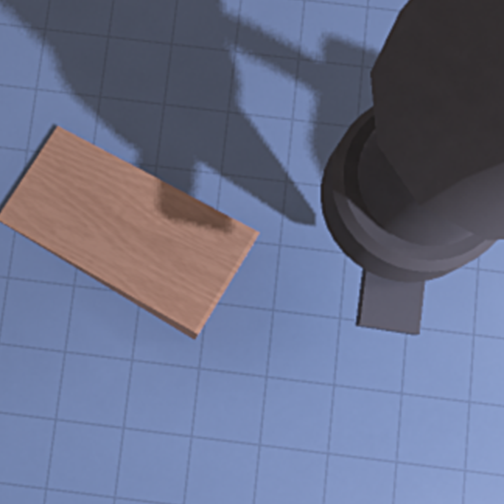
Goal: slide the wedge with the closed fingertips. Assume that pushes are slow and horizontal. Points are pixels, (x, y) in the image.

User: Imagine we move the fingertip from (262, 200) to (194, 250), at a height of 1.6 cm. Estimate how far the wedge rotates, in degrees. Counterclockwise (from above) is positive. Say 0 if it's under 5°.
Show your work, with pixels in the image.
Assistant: In the image, it goes mostly left.
The center of mass is at (151, 243).
The push's line passes below the center of mass.
Pushing left, below the center of mass, turns it clockwise.
Answer: -16
